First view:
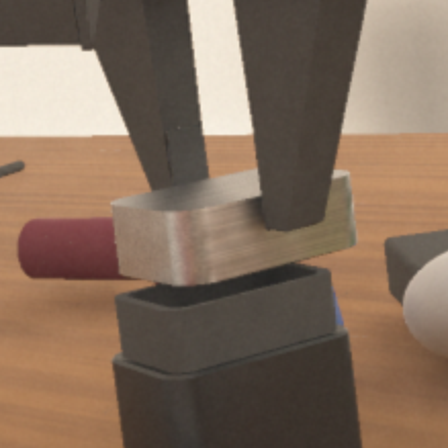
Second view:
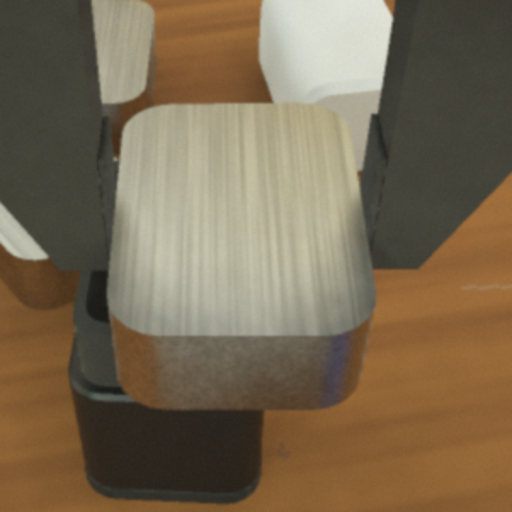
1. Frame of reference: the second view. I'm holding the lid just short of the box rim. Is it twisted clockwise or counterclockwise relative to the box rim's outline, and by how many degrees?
Counterclockwise, 2.5 degrees.

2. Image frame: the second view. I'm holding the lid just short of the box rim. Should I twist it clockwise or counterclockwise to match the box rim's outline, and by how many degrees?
Clockwise, 2.5 degrees.

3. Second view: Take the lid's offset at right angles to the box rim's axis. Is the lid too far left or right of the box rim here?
right

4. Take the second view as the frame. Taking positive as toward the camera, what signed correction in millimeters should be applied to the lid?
-9.8 mm

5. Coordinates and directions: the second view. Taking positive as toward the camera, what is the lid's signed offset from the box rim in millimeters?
+9.8 mm
